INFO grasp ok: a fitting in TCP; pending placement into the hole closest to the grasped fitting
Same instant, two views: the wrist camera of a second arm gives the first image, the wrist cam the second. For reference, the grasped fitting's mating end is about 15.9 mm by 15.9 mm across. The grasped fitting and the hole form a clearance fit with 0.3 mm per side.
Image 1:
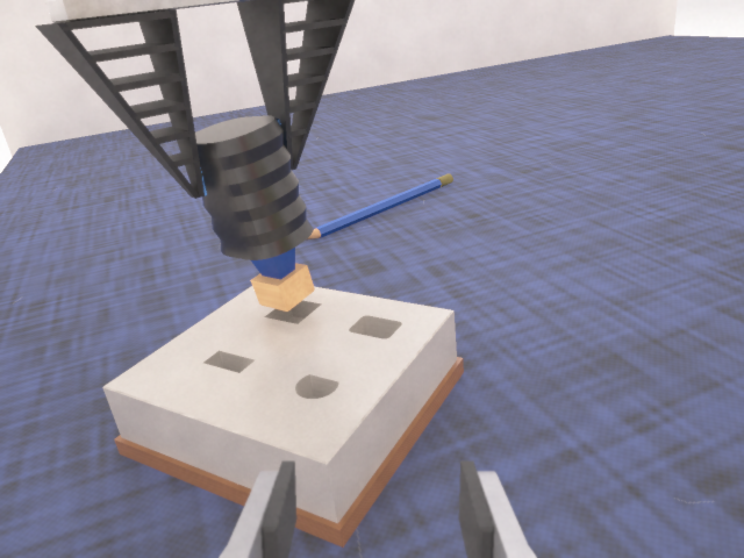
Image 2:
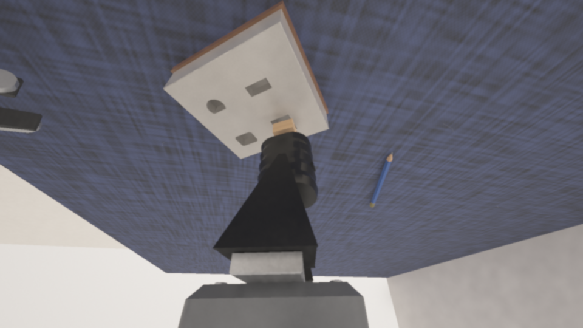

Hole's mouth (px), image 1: (293, 310)
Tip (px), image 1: (287, 298)
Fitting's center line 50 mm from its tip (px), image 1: (246, 179)
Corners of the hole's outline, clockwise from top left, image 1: (264, 317), (289, 297), (322, 304), (297, 324)
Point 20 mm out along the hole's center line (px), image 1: (284, 264)
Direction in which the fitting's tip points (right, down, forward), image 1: [0.23, 0.86, 0.46]
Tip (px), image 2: (285, 128)
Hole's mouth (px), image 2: (283, 125)
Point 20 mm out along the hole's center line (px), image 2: (283, 142)
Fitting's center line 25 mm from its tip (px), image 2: (286, 149)
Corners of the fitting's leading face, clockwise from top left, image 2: (273, 123), (291, 118), (297, 133), (280, 138)
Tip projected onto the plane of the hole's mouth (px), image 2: (285, 124)
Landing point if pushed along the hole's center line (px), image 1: (289, 309)
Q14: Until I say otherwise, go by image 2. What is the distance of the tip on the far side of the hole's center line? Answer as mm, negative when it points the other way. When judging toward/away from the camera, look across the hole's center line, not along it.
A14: -0.7
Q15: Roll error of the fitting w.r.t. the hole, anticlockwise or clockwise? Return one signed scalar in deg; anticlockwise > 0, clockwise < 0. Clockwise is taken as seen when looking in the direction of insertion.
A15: -9
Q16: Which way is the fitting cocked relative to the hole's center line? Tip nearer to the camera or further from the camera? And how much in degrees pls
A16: Further, 7 degrees
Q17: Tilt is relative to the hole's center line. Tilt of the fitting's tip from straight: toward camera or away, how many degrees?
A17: Away, 7°
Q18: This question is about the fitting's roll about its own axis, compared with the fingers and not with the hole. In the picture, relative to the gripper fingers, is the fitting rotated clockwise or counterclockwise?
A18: It's rotated counterclockwise.
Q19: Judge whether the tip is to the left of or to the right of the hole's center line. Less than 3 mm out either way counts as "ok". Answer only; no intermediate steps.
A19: ok
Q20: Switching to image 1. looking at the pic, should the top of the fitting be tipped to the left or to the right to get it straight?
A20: right
